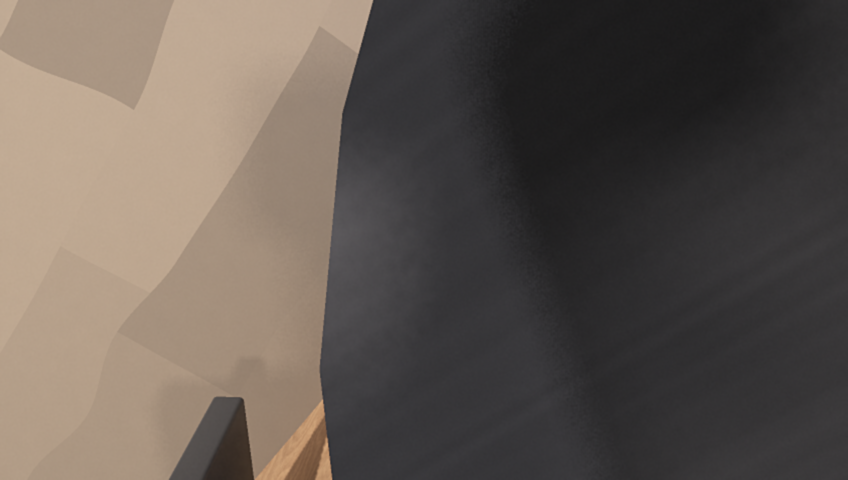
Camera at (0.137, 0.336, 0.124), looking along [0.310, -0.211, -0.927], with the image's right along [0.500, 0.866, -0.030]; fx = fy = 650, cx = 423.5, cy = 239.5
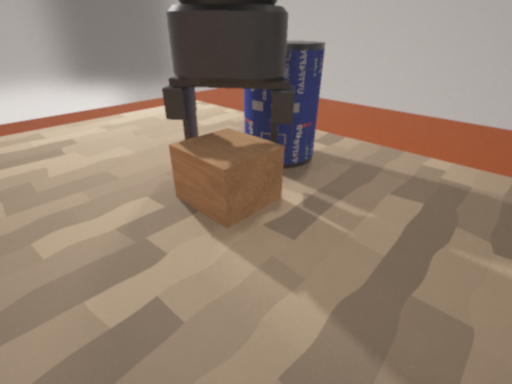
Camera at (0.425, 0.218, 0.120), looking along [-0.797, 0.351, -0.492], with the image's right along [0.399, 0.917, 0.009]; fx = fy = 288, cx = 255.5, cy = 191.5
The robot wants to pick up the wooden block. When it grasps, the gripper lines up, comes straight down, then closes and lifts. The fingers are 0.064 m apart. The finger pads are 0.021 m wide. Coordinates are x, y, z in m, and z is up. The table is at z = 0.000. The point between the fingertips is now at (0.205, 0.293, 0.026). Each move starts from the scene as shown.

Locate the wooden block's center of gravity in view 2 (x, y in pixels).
(227, 172)

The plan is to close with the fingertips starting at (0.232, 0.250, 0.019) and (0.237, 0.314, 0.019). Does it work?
No

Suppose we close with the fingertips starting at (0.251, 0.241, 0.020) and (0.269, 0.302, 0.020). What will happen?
It slips out as the fingers close.
